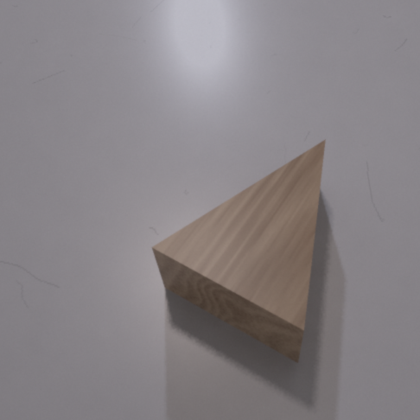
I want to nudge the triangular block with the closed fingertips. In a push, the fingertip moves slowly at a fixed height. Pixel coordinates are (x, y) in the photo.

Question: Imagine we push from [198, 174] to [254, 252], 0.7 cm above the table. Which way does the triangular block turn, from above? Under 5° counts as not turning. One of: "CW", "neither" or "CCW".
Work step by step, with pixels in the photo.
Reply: In the photo, it goes mostly down.
The center of mass is at [262, 252]. Projected to the push's height, it's at [262, 264].
The push's line passes through the center of mass.
Pushing down, through the center of mass, slides it with almost no turn.
Answer: neither
